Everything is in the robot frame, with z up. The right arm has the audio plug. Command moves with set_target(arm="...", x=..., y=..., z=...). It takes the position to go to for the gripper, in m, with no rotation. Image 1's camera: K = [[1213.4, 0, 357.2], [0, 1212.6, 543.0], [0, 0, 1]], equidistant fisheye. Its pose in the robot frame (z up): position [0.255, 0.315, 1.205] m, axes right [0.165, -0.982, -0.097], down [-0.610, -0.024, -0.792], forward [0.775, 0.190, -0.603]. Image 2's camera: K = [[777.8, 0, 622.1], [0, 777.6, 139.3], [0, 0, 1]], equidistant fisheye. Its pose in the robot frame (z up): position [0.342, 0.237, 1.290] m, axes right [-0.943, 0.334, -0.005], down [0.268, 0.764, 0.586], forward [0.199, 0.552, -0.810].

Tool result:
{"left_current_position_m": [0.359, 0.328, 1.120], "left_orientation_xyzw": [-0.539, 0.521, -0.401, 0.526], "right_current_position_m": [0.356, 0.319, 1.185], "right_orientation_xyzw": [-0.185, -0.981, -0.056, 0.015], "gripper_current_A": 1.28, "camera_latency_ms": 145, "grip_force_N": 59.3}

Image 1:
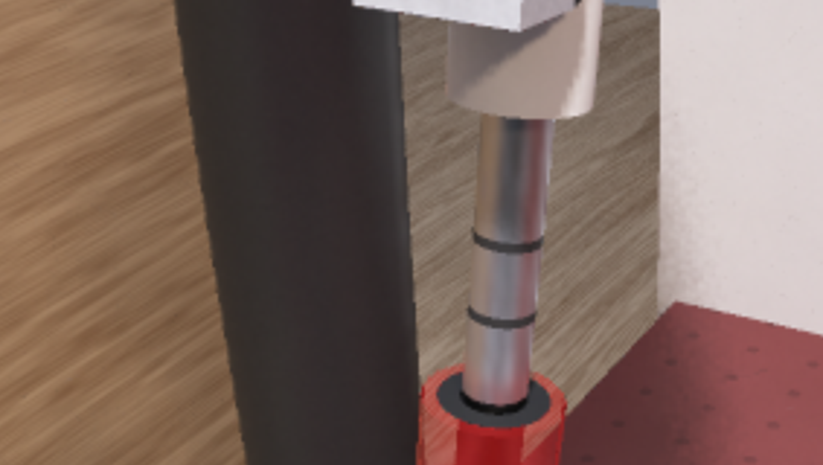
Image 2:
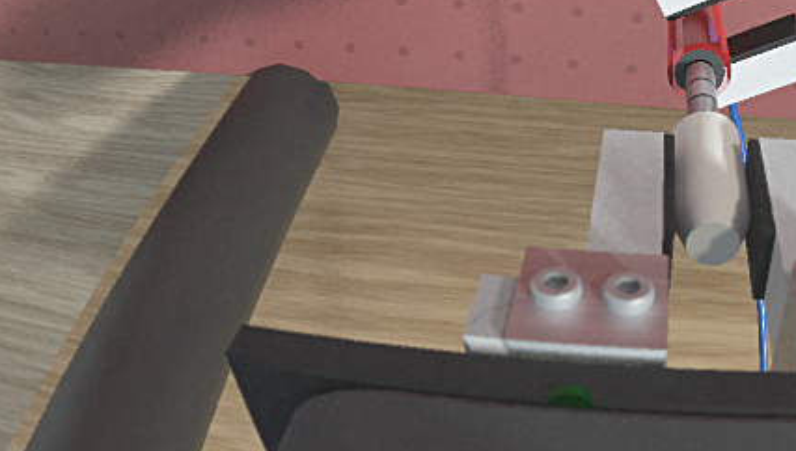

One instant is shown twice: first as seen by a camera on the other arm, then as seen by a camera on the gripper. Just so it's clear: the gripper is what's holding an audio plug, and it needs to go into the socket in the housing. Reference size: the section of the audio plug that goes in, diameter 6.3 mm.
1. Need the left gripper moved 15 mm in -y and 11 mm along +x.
set_target(arm="left", x=0.370, y=0.313, z=1.120)
